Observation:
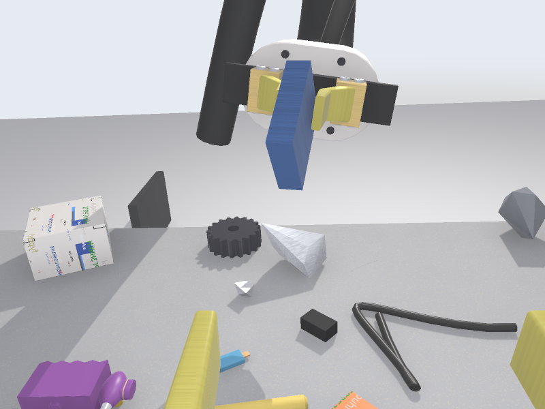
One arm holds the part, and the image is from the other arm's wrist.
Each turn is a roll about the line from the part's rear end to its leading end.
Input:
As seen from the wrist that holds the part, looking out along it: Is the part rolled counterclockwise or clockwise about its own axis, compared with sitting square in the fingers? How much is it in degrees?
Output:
clockwise, 10°
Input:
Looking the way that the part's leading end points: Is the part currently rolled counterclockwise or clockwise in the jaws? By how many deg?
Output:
clockwise, 10°
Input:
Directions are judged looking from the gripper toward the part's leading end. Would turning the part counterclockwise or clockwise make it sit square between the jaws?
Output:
counterclockwise
